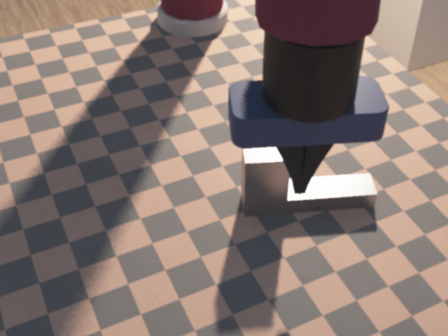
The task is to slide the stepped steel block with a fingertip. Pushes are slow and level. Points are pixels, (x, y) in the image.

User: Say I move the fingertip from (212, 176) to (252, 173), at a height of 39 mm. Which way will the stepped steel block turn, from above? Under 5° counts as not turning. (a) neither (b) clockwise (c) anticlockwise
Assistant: a
